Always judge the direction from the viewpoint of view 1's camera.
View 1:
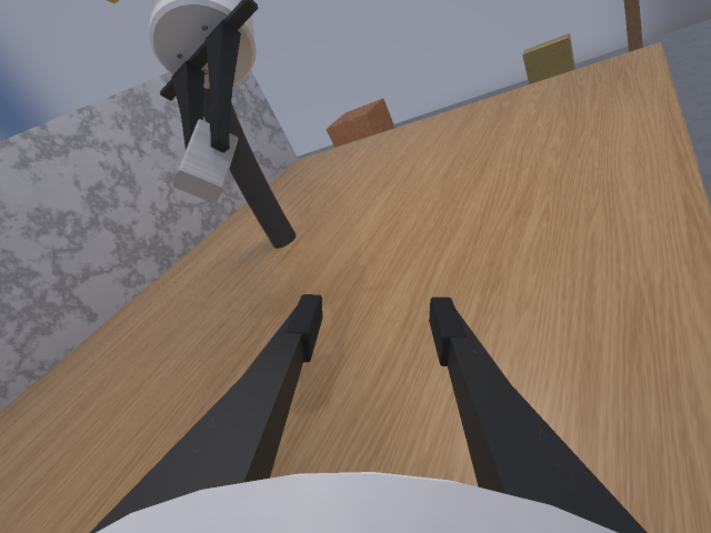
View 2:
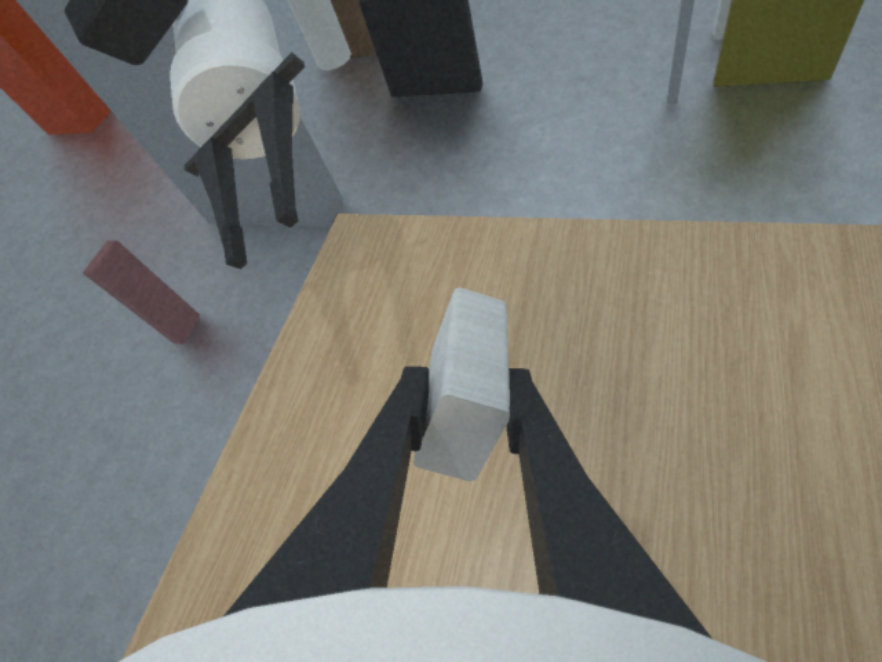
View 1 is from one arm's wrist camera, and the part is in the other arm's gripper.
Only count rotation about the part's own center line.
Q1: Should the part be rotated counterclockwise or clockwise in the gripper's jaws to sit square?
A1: clockwise
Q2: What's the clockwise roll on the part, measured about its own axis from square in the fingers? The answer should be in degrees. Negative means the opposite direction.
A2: -18
